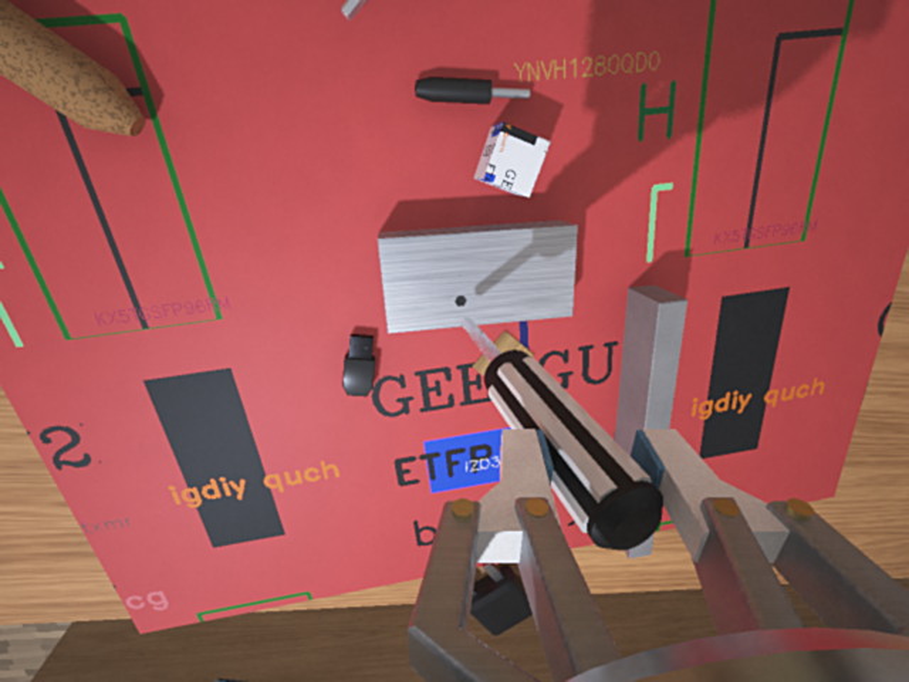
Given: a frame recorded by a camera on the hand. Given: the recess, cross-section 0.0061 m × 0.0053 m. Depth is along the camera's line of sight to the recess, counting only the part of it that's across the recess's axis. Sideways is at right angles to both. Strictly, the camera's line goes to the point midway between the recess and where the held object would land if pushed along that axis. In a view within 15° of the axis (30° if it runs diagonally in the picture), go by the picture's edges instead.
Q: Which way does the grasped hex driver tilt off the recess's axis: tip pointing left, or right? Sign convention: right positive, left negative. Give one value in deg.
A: -6
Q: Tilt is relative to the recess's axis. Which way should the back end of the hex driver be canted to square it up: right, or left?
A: It should be canted left.
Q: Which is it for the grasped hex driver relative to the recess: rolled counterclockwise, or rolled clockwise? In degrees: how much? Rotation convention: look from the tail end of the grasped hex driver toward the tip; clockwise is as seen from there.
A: Unclear from this view: probably between 10 degrees clockwise and 21 degrees counterclockwise. I'd look again from closer, or from another side.
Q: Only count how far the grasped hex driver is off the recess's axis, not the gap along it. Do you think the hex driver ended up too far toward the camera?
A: No
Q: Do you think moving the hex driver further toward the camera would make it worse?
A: No
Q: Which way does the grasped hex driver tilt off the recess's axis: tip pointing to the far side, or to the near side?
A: Near side
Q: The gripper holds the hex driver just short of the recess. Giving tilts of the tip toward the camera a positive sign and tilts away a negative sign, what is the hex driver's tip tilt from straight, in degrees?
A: +11°
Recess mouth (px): [460, 301]
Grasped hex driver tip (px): [466, 322]
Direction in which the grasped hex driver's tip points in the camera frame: [-0.32, -0.45, 0.84]
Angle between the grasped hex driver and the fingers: 18 degrees
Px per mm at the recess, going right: 2.1
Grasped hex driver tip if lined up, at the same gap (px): [466, 310]
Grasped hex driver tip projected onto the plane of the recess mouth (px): [461, 311]
